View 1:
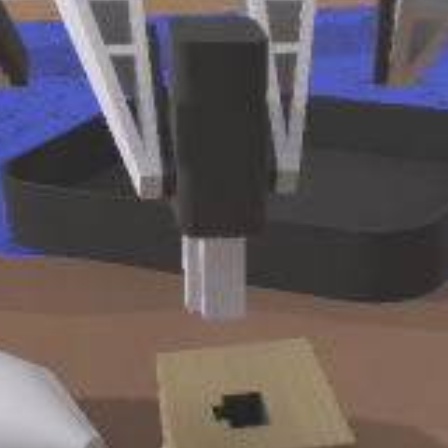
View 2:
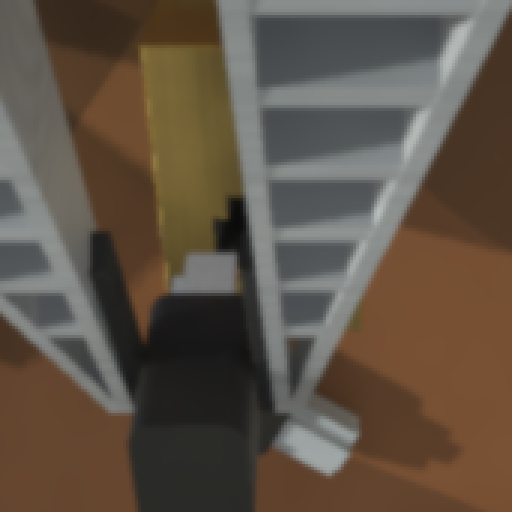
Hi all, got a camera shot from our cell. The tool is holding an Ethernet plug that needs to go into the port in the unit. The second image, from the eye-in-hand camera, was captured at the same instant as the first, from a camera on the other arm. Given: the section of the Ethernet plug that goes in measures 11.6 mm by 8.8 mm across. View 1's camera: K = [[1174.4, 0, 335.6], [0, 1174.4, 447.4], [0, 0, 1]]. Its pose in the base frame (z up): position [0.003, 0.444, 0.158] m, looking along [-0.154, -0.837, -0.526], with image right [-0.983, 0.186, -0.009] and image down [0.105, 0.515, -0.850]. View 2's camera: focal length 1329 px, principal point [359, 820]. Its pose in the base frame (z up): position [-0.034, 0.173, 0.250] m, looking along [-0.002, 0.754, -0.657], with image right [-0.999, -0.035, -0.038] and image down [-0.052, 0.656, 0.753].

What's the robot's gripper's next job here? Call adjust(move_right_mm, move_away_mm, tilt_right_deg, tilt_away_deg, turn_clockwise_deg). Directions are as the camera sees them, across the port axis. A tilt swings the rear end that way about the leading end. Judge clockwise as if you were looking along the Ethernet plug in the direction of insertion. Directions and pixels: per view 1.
adjust(3.4, -1.0, -3, 1, 0)
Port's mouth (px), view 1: [246, 409]
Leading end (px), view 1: [219, 304]
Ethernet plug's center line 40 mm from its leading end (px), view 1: [216, 60]
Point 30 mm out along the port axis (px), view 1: [237, 249]
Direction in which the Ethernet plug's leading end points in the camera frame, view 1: [-0.04, 0.85, 0.53]
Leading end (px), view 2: [215, 293]
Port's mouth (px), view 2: [252, 237]
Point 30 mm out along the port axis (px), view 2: [232, 341]
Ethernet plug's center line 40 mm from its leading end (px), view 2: [195, 464]
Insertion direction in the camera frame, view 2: [0.04, -0.75, 0.66]
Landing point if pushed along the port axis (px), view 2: [229, 227]
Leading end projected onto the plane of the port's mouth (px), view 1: [226, 408]
